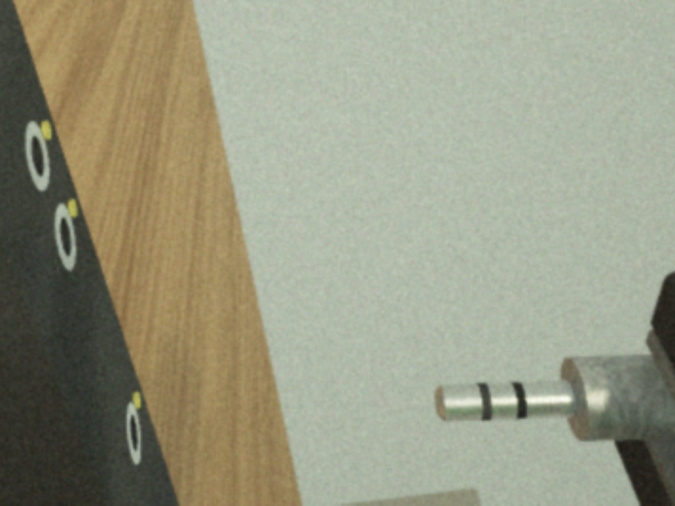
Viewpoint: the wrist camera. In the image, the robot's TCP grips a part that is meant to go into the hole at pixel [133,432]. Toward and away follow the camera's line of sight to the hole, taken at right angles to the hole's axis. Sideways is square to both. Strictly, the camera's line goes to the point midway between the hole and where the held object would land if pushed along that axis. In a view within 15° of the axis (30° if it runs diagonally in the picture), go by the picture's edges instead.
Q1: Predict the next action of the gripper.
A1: Tilt the part's back end 8 degrees toward the top of the picture, pivoting on its tip. Shift the part 3.0 mm toward the top of the picture and 19.6 mm further from the camera. Then push it straight in.
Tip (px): (436, 403)
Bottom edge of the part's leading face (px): (438, 416)
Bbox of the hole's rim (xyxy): [129, 414, 137, 451]
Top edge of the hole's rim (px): (131, 414)
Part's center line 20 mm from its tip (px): (632, 396)
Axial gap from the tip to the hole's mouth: 35.5 mm
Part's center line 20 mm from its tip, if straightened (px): (626, 365)
